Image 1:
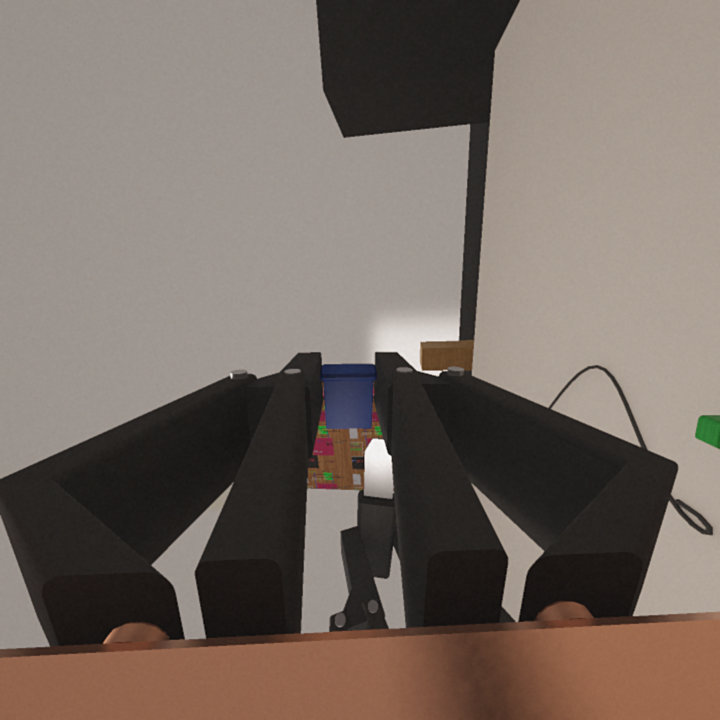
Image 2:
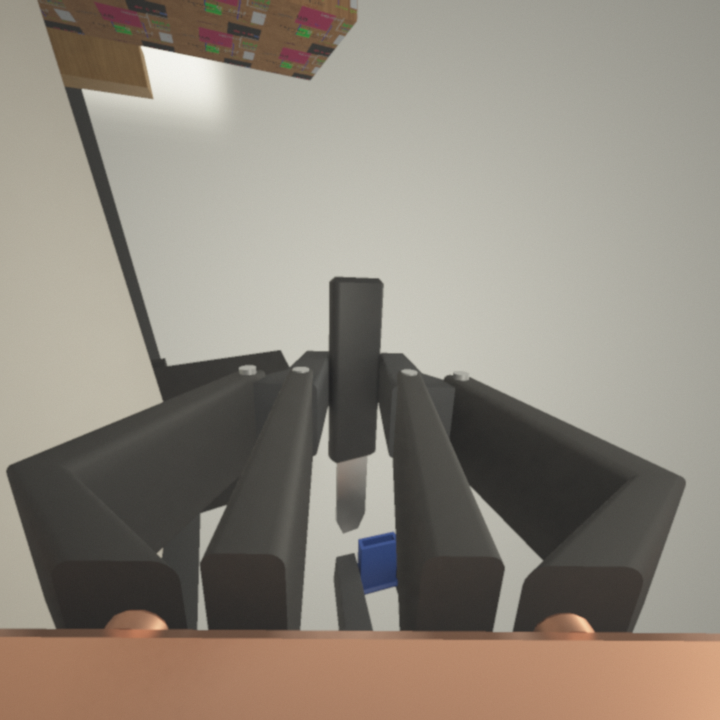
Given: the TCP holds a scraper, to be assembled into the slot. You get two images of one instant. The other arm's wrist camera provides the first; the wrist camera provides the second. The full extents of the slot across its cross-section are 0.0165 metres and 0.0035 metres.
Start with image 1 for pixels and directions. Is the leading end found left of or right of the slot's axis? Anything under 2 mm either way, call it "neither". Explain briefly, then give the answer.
Leading end at [381, 439], slot at [348, 423]
Gap along the axis ≈ 9.8 mm
Pushed straight in, it lands at [382, 423]
Its miss has a component of 34.0 px right
Scale that way ≈ 2.29 px/mm
Offset = 34.0 / 2.29 = 14.8 mm
Answer: right
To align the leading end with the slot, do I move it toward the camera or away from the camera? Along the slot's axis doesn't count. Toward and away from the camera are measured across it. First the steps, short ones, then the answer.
Image 1: leading end at [381, 439], slot at [348, 423]
Image 2: leading end at [350, 530], slot at [378, 540]
Let g be the gap along the axis, d the offset away from image 1's camera, and s the offset to the right in image 1
s ≈ 14.8 mm
In image 1 it looks 7.4 mm out along the axis: 0.74 g - 0.67 d + 0.05 s = 7.4
In image 2 it looks 2.7 mm out along the axis: 0.7 g + 0.63 d - 0.32 s = 2.7
Solving: g = 9.8 mm, d = 0.9 mm
Answer: toward
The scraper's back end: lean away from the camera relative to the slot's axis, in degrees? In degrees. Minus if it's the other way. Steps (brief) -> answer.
Leading end at [381, 439]
50 mm back along its center line: [377, 507]
If it were straight, that would be at [377, 507]
The difference has a component of 0.0 px toward the camera
At about 1.72 px/mm, that's 0.0 / 1.72 = 0.0 mm
Its back end leans asin(0.0 / 50) = 0° that way
Answer: 0
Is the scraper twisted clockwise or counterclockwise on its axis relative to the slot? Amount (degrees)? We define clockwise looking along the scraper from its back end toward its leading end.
counterclockwise, 10°
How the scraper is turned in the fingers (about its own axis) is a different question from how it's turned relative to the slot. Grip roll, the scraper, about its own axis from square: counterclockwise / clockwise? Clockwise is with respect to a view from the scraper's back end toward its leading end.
counterclockwise
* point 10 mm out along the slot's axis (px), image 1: [349, 440]
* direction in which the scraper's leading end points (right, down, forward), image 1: [0.01, -0.87, -0.50]
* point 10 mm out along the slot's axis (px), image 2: [379, 523]
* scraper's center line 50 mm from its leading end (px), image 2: [352, 436]
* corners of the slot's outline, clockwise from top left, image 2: [361, 540], [392, 534], [394, 539], [363, 546]
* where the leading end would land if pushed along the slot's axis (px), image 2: [349, 547]
